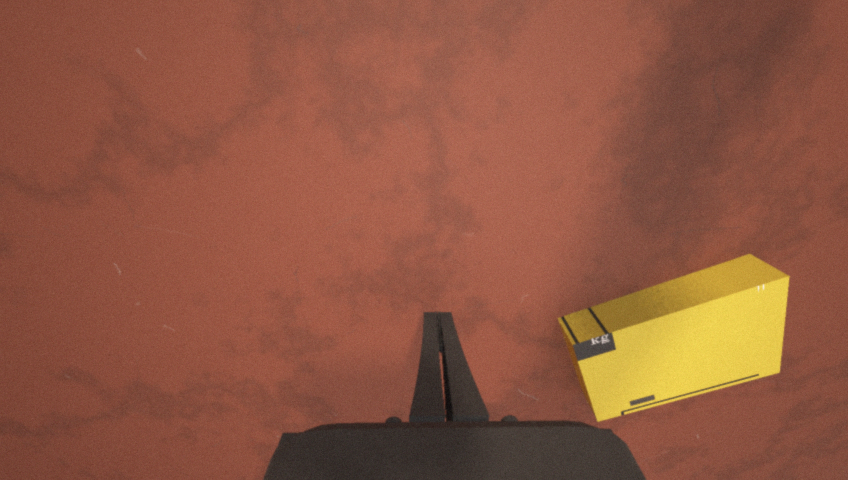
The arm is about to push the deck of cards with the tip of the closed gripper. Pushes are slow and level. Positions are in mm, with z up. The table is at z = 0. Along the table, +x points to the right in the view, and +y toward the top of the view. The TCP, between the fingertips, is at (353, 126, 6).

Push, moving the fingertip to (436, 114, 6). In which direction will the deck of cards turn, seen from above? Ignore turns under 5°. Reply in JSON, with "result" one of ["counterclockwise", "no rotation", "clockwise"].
{"result": "no rotation"}

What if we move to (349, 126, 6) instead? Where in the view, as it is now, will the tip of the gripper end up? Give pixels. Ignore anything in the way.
(430, 315)
